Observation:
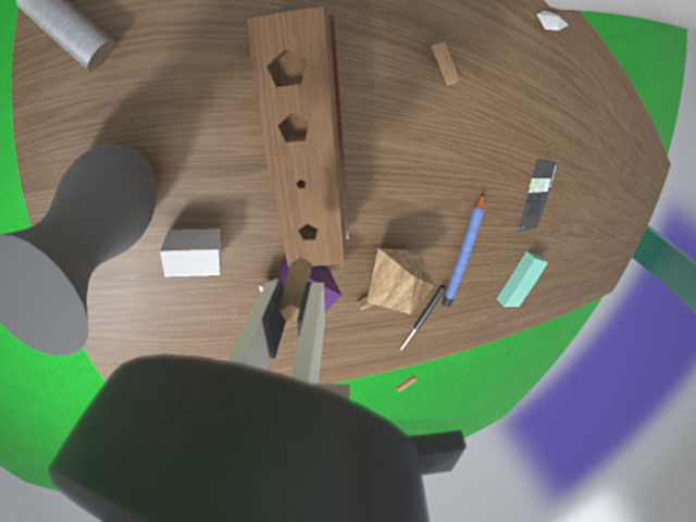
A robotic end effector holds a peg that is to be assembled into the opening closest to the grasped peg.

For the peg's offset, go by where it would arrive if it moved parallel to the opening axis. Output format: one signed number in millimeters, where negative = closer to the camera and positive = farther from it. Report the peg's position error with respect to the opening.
-1.9
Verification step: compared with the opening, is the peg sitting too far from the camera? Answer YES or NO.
NO
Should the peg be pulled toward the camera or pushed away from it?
pushed
